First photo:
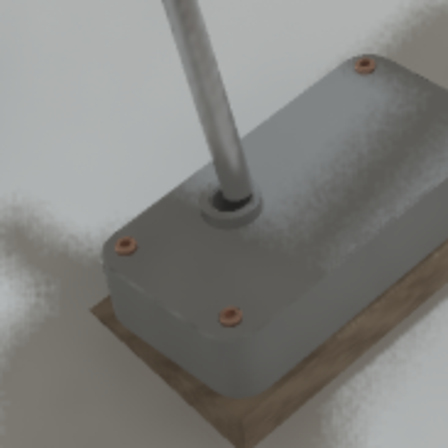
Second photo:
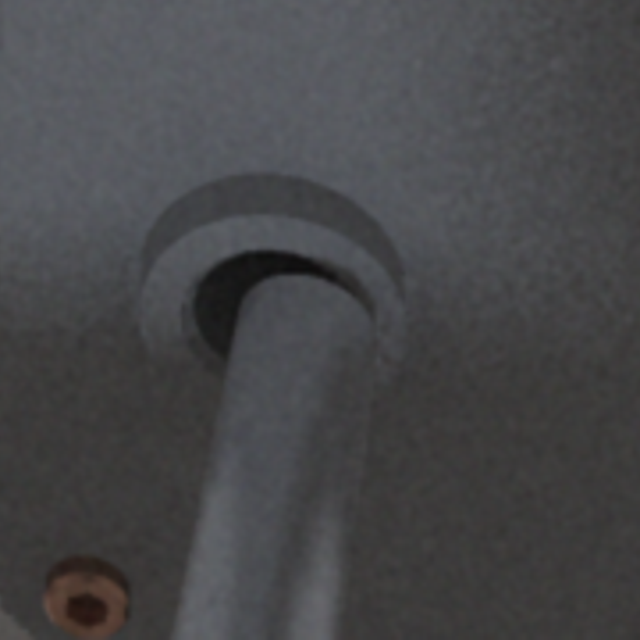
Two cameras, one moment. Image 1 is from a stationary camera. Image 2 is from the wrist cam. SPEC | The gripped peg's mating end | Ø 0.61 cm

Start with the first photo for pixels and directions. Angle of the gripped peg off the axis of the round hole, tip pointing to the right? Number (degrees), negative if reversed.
+5.4
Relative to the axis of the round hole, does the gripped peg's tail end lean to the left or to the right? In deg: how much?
left, 5.4°
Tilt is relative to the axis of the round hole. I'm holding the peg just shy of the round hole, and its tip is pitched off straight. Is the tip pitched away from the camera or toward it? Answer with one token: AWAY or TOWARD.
TOWARD
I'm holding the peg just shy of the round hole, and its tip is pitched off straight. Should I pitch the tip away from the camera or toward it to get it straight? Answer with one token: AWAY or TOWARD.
AWAY
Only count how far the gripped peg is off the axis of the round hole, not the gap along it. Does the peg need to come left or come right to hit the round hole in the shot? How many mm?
Left, 1.8 mm
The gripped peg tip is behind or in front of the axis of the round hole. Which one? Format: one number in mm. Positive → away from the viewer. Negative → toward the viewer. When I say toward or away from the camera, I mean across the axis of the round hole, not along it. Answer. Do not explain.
-0.4
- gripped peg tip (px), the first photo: (238, 190)
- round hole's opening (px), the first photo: (230, 196)
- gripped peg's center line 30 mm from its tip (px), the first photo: (197, 56)
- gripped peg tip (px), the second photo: (307, 332)
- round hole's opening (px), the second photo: (272, 323)
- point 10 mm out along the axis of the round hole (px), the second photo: (277, 503)
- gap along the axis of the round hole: 1.6 mm
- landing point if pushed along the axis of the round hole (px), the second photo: (306, 305)
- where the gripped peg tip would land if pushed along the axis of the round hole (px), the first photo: (239, 196)
